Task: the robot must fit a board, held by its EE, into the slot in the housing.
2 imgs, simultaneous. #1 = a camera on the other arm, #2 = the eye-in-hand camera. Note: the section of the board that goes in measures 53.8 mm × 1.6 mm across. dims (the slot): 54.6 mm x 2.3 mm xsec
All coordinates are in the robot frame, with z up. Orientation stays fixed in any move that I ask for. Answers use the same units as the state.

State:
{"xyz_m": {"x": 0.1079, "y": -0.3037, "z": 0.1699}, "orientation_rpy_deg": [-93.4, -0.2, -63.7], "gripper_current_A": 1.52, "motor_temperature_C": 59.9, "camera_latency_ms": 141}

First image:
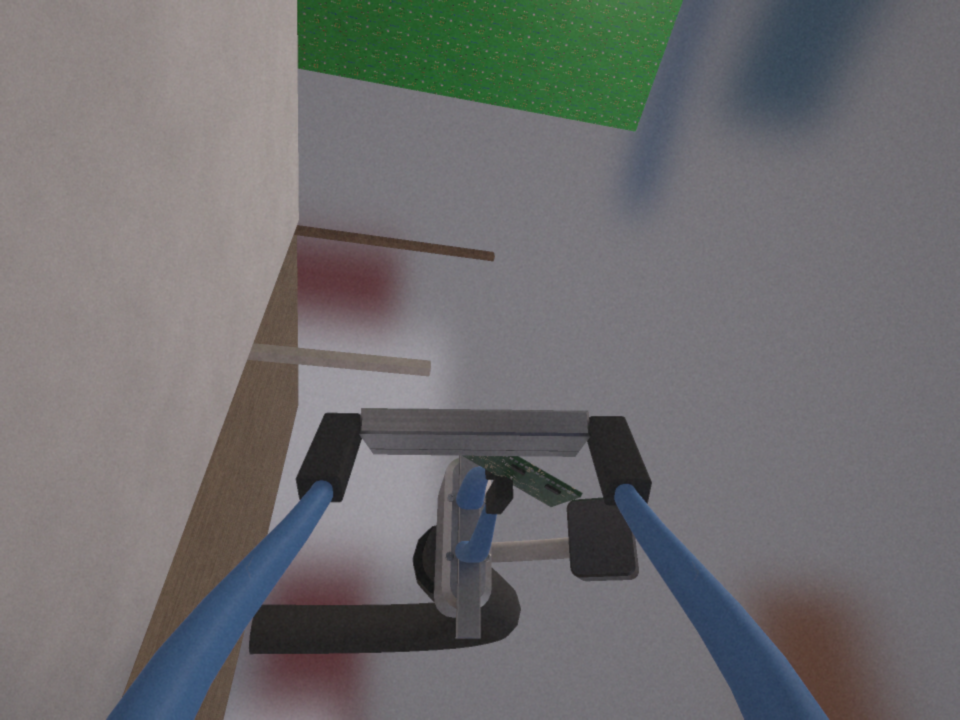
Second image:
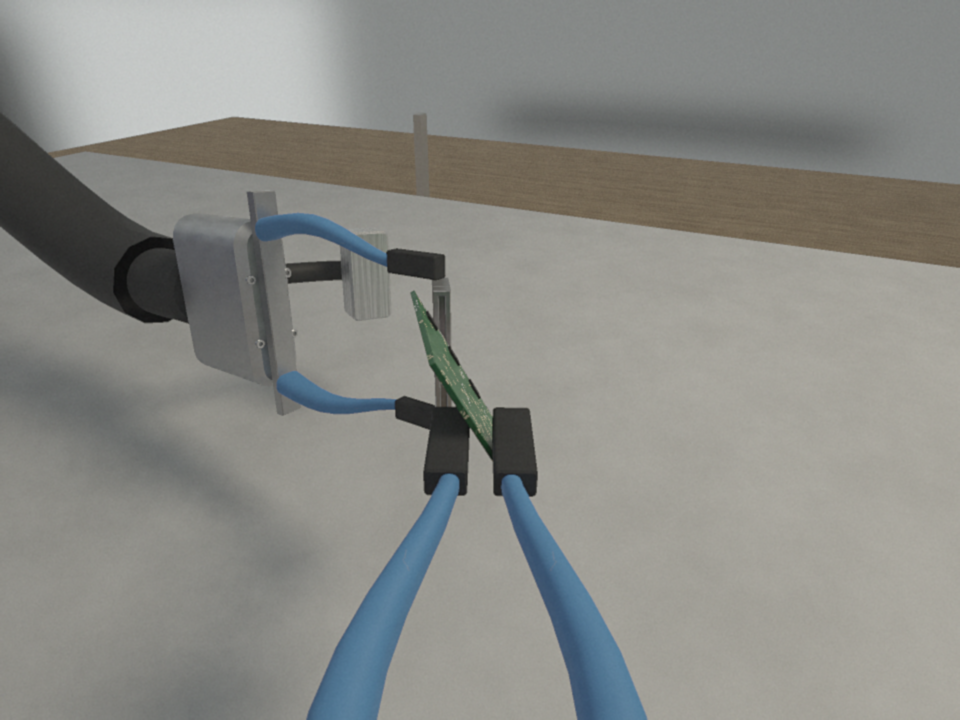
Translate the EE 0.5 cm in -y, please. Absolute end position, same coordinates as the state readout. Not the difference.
{"x": 0.1079, "y": -0.3087, "z": 0.1699}
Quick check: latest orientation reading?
[-93.4, -0.2, -63.7]
